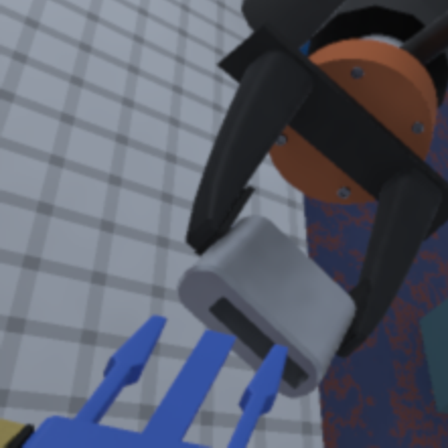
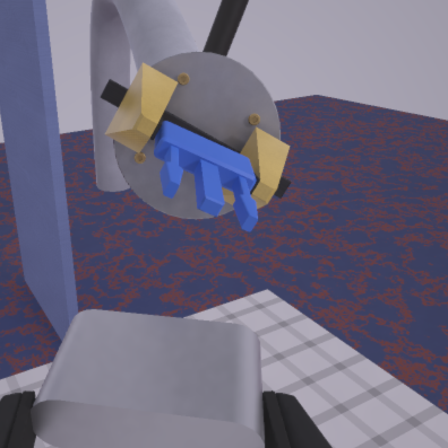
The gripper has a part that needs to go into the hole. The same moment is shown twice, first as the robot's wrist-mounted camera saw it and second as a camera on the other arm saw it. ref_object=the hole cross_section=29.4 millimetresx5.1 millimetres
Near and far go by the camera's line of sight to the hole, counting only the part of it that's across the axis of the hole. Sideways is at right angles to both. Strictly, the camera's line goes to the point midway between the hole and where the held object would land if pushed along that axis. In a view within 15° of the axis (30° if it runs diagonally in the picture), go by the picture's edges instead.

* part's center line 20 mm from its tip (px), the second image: (206, 176)
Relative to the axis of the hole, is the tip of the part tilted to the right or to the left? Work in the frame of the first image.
left
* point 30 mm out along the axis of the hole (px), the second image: (166, 264)
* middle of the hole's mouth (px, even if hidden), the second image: (149, 333)
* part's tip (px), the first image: (217, 341)
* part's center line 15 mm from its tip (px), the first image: (184, 399)
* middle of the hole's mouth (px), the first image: (259, 343)
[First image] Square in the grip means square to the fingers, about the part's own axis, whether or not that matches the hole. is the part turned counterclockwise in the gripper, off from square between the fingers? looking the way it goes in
no
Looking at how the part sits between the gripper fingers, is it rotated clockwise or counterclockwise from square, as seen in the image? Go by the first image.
Clockwise
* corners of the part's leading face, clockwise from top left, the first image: (152, 314), (289, 347), (280, 367), (143, 334)
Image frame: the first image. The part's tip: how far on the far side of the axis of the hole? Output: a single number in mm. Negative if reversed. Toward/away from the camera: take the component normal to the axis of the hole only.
-20.0
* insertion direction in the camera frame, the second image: [-0.16, 0.44, -0.88]
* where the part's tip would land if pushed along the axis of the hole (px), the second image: (202, 271)
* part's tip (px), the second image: (211, 207)
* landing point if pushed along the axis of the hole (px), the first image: (282, 261)
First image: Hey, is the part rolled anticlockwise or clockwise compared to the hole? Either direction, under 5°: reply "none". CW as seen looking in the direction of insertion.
anticlockwise
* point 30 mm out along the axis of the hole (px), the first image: (193, 436)
